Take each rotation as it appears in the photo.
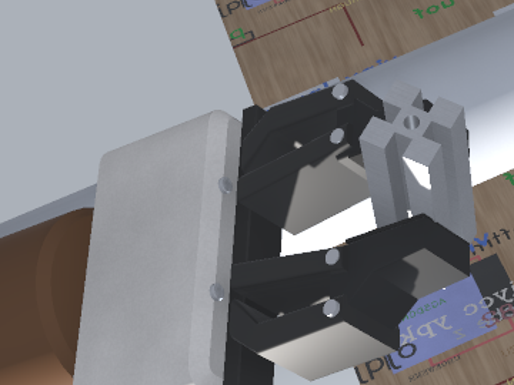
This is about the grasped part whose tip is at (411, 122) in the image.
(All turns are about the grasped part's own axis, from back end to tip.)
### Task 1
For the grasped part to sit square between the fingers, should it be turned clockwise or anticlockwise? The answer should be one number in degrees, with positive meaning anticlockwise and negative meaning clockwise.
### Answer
28
